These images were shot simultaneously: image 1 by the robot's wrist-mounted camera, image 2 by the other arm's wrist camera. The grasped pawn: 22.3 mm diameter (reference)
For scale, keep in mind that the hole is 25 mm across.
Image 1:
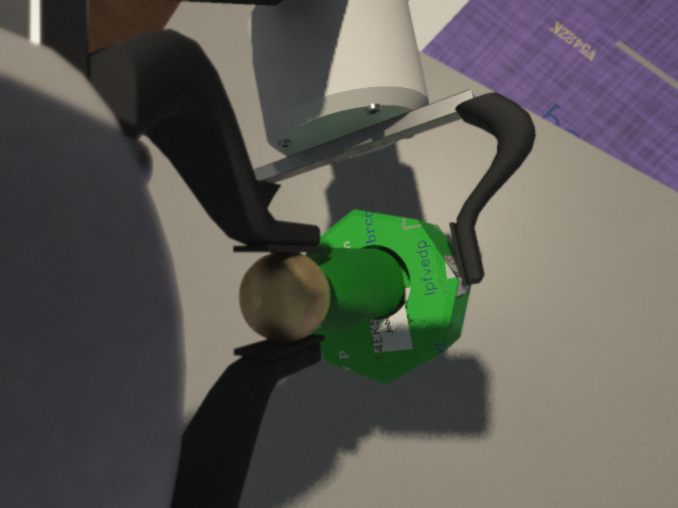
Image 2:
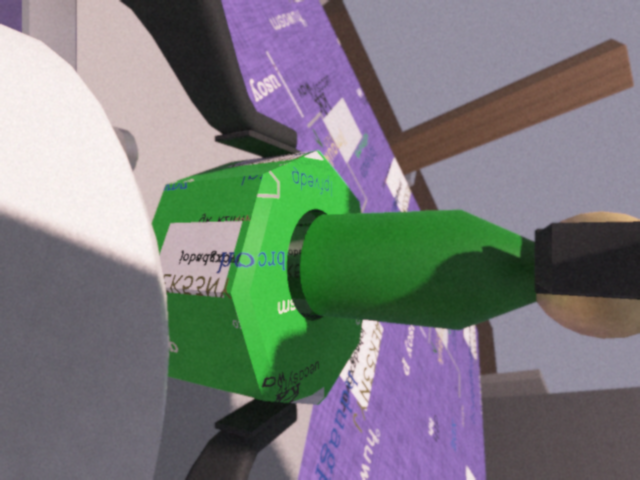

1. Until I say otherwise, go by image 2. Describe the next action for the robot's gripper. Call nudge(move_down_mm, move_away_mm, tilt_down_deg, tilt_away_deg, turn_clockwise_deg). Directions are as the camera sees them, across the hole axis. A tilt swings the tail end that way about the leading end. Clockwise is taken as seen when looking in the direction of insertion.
nudge(0.0, 0.0, 0, 0, 0)
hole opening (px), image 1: [374, 282]
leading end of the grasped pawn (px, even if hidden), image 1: [372, 282]
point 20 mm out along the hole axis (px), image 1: [347, 286]
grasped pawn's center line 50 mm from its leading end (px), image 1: [283, 296]
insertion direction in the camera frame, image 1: [0.46, 0.00, 0.89]
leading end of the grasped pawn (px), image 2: [325, 264]
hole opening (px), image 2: [317, 264]
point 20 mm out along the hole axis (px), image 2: [405, 267]
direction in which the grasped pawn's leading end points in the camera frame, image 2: [-0.87, 0.00, 0.49]
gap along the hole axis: 1.9 mm
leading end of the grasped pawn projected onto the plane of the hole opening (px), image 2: [317, 264]
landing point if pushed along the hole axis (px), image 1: [374, 282]
